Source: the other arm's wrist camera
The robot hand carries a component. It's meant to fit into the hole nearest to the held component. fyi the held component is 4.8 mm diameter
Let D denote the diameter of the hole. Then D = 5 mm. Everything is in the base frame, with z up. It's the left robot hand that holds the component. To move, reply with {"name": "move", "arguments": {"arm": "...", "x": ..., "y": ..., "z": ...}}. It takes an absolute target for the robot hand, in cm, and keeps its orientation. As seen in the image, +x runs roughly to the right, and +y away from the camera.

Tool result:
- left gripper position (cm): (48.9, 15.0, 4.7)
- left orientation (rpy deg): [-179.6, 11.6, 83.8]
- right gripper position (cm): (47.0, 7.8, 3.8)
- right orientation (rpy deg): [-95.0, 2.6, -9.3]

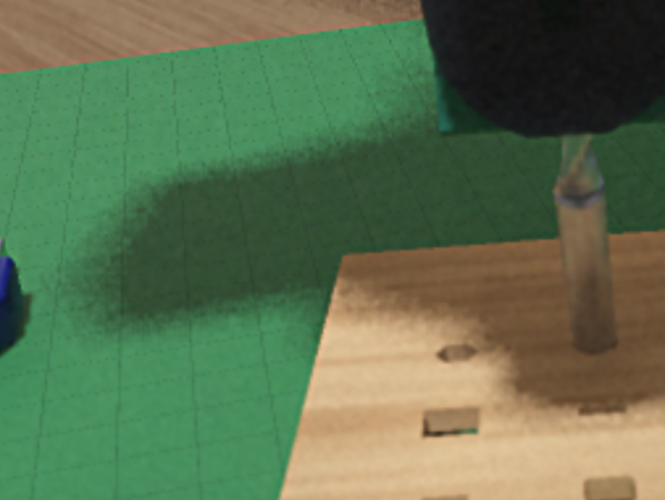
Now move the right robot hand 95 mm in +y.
{"name": "move", "arguments": {"arm": "right", "x": 47.0, "y": 17.3, "z": 3.8}}
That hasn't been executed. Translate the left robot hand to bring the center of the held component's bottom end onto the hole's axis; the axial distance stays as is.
{"name": "move", "arguments": {"arm": "left", "x": 48.9, "y": 15.1, "z": 4.7}}
